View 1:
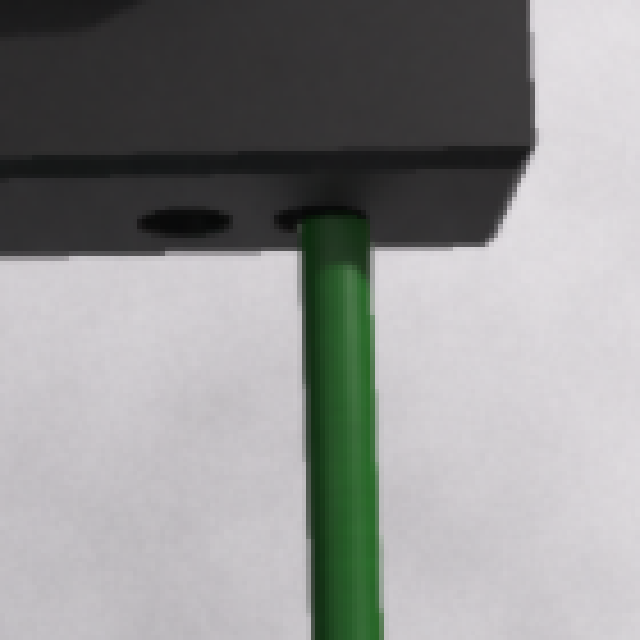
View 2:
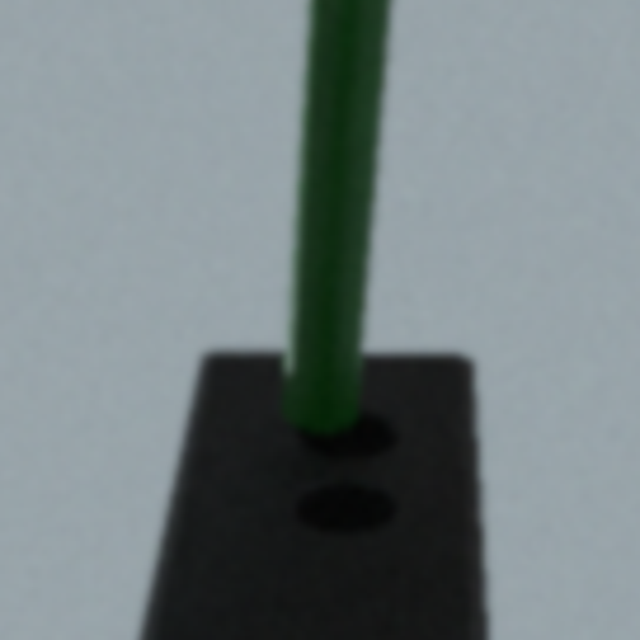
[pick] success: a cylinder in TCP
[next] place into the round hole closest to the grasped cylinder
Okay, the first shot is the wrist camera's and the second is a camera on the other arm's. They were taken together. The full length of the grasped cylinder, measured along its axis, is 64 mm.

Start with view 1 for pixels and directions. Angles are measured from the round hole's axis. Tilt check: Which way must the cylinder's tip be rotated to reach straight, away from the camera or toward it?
The tip must be rotated 4° away from the camera.
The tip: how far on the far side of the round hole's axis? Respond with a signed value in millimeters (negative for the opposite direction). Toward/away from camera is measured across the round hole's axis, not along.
-1.9
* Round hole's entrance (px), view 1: (318, 220)
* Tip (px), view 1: (334, 220)
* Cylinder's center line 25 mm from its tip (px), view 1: (345, 602)
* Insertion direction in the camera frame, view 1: [-0.03, -0.99, 0.11]
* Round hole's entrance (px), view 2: (349, 434)
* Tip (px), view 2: (319, 418)
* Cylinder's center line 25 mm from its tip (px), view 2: (347, 38)
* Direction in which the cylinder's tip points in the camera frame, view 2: [-0.04, 0.89, 0.45]
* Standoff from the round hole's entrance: 0.6 mm
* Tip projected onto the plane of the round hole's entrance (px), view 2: (319, 427)
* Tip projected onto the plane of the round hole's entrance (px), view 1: (333, 210)
